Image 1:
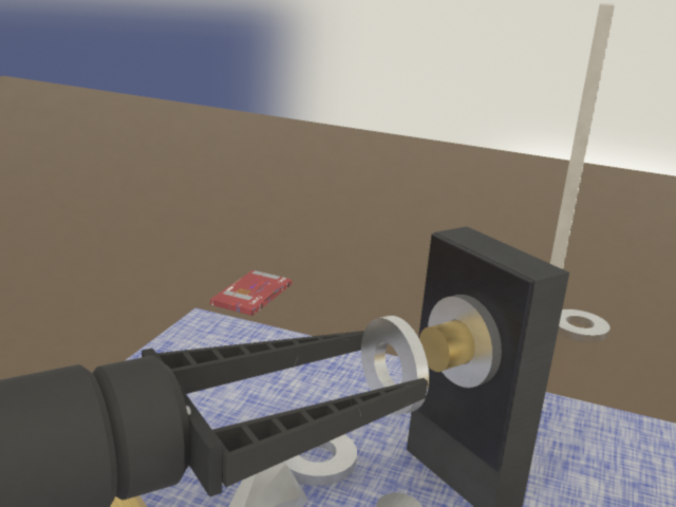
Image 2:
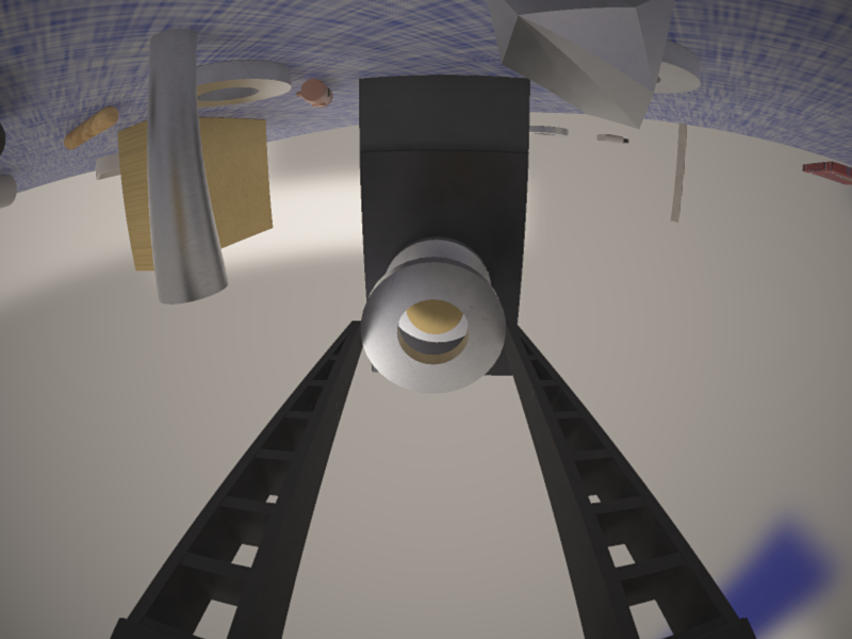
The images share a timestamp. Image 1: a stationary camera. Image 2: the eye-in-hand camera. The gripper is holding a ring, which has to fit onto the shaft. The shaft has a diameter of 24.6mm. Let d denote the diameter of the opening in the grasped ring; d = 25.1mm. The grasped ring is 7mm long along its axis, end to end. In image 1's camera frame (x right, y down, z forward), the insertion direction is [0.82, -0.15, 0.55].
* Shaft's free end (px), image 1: (433, 349)
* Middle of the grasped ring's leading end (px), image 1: (399, 363)
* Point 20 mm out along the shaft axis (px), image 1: (405, 357)
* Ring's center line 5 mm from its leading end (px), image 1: (391, 365)
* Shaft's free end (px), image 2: (434, 308)
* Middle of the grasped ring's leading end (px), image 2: (433, 324)
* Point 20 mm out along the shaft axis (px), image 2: (431, 328)
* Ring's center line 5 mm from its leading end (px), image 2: (433, 330)
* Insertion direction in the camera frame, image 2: [0.06, -0.42, 0.91]
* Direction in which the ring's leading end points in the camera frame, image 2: [0.00, -0.42, 0.91]
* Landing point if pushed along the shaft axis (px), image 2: (436, 301)
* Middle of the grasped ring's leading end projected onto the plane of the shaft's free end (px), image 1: (432, 353)
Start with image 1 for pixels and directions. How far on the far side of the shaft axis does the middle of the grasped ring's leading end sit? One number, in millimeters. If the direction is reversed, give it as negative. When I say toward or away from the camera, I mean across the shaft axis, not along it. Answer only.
2
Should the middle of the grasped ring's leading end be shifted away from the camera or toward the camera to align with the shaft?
Toward
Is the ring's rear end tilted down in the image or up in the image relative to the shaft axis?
Up
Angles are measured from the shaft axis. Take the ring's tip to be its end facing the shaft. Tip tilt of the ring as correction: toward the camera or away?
As correction, the tip should be tilted 3° away from the camera.
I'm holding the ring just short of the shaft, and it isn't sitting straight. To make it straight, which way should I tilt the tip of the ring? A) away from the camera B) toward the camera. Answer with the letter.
A
